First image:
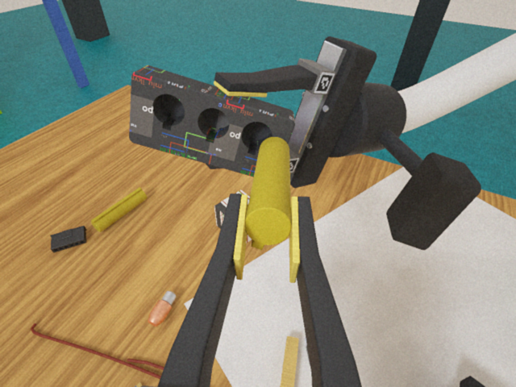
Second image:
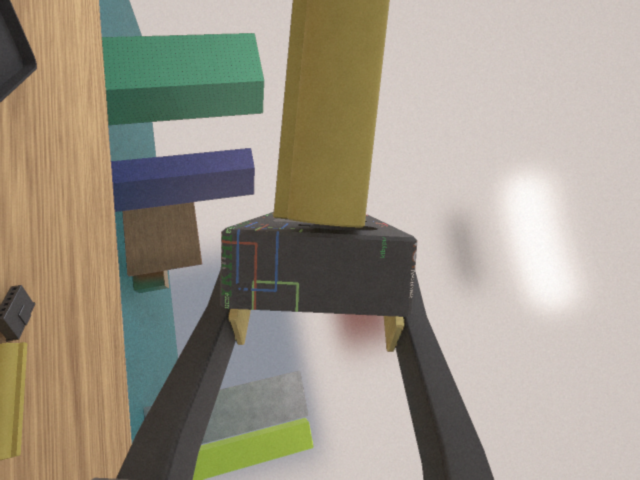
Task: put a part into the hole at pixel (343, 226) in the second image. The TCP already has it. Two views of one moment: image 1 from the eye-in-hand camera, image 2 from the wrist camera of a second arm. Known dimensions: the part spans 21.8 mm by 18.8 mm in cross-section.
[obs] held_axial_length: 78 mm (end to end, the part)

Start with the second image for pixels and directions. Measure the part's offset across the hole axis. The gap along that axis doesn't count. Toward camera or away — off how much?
13.2 mm toward the camera.

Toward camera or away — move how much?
13.2 mm away from the camera.

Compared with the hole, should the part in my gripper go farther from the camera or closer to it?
It should go farther from the camera.

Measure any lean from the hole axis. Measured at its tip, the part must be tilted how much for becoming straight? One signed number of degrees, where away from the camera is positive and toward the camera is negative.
+2.2°

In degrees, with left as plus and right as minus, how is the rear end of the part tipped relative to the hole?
-3.2°

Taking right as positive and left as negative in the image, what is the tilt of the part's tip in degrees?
-3.2°

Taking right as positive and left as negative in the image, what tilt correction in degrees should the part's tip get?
3.2°

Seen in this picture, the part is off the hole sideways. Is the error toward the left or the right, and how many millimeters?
Toward the left, 4.7 mm

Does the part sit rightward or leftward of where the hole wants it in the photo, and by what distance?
Leftward, 4.7 mm

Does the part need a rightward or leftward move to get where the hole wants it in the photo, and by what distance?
Rightward, 4.7 mm
